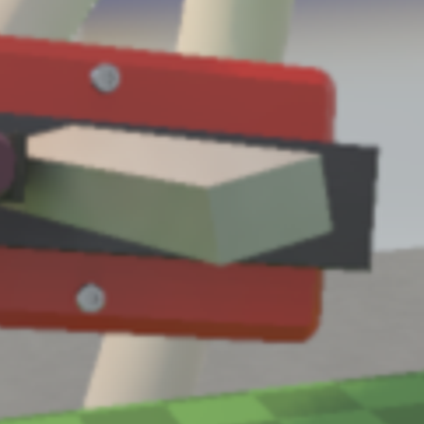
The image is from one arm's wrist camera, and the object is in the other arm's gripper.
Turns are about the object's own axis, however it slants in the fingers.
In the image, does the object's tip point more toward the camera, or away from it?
toward
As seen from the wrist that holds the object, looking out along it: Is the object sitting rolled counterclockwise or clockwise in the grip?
clockwise
